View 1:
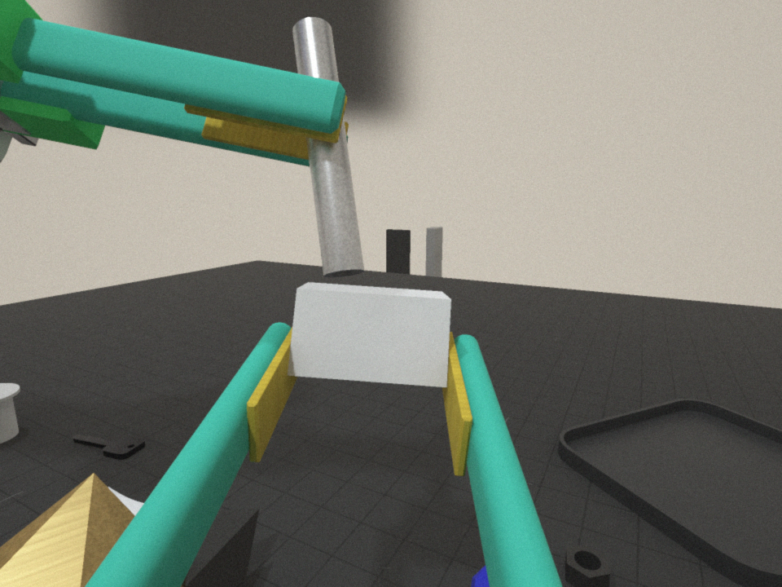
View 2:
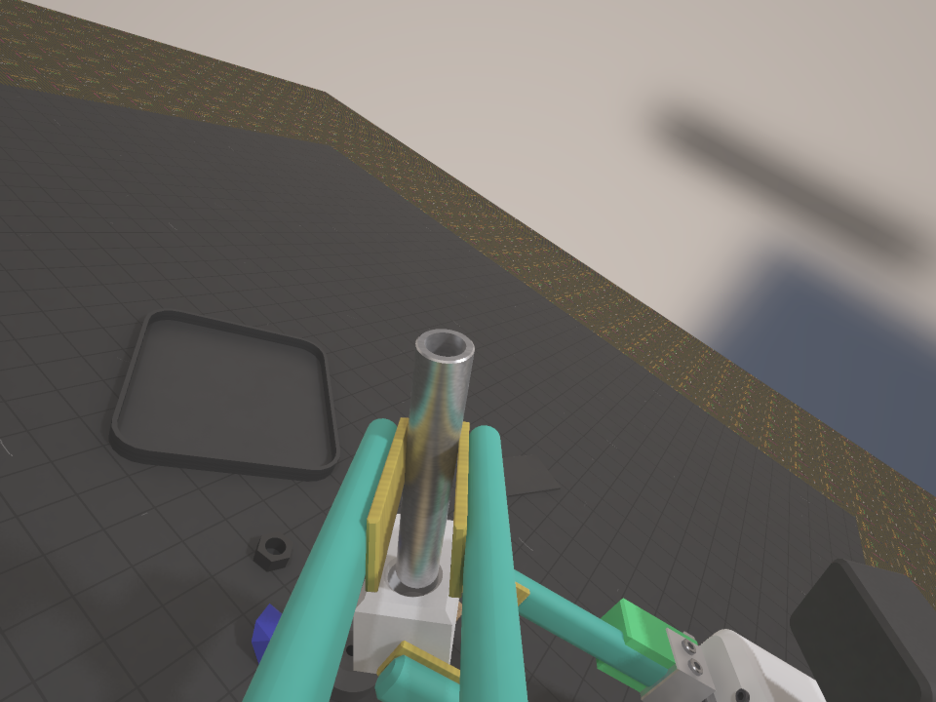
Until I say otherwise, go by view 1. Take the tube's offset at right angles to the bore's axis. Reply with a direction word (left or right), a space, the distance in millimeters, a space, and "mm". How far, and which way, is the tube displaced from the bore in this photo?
left 2.9 mm
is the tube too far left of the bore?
yes
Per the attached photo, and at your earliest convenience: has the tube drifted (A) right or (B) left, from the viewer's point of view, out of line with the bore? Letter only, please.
B
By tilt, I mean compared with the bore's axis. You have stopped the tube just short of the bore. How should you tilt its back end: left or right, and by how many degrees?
Right, 13°
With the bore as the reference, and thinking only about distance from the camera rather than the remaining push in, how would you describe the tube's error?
Closer to the camera than the target
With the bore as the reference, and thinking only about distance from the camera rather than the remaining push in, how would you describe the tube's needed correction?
Further from the camera
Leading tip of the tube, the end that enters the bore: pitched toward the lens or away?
Away
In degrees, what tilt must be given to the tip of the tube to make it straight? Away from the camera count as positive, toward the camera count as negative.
-3°
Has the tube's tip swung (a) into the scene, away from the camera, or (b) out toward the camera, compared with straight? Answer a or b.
a
